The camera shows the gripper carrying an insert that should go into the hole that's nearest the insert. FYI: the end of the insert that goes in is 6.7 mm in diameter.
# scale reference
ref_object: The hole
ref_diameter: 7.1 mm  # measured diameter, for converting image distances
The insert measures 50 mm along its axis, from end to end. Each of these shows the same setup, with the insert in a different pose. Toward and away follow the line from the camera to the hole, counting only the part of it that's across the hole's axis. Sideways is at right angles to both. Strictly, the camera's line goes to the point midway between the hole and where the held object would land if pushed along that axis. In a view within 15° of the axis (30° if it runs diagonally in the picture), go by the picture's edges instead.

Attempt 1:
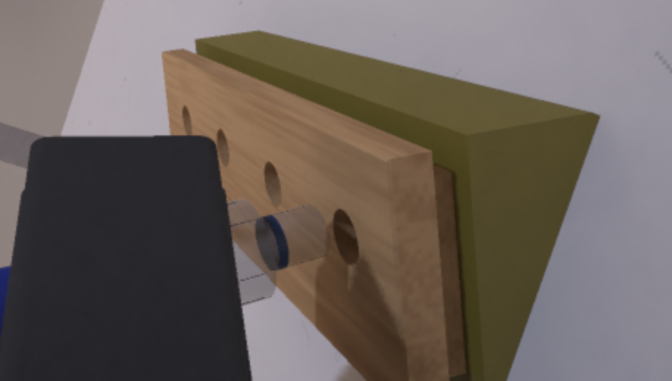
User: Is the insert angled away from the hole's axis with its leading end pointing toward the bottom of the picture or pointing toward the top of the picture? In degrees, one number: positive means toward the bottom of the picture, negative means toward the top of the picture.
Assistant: -3.8
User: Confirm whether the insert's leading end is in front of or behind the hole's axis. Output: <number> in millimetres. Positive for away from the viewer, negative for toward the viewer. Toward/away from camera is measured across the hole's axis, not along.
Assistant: 1.3

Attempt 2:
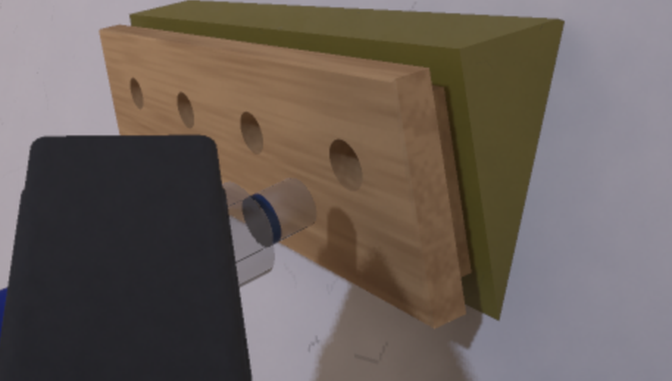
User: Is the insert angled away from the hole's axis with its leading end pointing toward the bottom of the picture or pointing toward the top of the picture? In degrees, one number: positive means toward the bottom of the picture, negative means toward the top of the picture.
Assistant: -4.7
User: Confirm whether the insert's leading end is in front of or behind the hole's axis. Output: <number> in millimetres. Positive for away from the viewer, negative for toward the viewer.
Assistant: 2.3

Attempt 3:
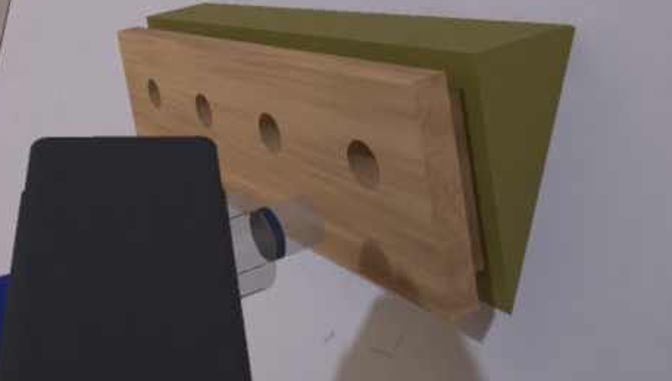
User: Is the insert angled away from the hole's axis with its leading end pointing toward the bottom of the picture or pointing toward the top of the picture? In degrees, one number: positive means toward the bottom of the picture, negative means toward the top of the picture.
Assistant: 0.6
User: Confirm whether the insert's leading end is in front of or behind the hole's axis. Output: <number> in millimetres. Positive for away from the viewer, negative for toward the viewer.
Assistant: -1.6

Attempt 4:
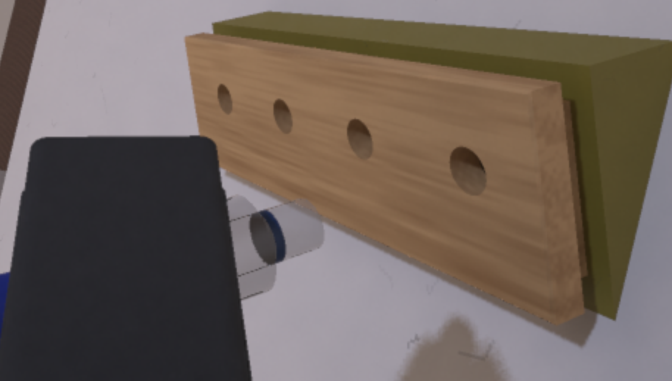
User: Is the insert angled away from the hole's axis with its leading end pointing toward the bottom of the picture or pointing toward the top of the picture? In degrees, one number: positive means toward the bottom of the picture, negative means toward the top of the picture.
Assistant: -0.1
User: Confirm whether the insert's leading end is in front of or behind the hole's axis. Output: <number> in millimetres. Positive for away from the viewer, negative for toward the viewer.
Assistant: -0.1

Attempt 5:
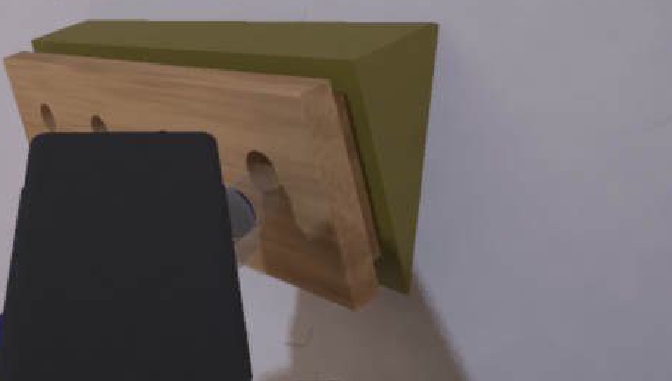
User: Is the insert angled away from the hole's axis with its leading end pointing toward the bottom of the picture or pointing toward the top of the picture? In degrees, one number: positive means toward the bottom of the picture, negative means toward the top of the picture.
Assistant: -4.9
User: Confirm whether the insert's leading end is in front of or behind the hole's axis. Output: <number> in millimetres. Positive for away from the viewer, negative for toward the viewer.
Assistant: -1.7

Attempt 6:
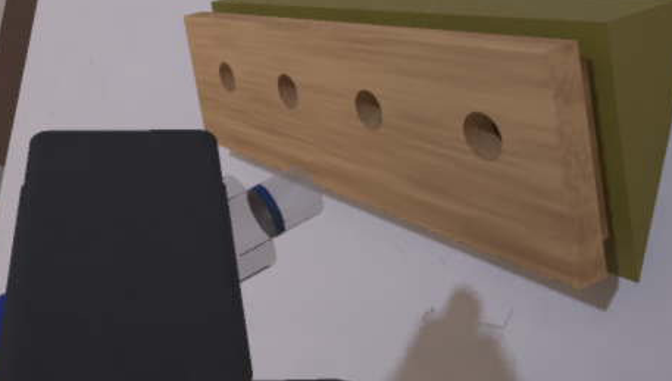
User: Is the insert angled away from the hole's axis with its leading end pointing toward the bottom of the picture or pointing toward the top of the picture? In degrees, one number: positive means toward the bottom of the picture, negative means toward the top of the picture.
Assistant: -7.1
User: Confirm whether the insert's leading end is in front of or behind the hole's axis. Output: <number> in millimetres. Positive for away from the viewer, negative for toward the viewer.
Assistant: 1.1

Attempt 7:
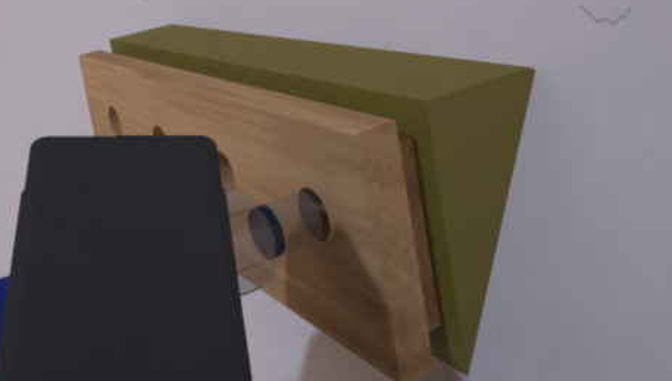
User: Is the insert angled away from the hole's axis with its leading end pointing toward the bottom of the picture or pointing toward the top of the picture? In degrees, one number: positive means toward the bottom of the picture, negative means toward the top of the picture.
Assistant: 0.0
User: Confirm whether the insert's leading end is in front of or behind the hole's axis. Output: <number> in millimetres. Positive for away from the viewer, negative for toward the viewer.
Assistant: 0.0

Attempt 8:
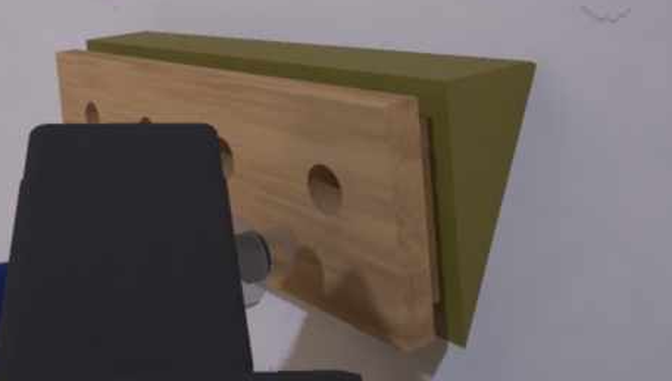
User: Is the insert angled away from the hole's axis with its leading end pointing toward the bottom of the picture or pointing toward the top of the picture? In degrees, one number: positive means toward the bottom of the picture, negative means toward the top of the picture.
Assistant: 3.4
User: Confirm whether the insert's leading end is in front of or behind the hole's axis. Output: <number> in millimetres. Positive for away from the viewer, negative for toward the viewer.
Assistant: 6.2
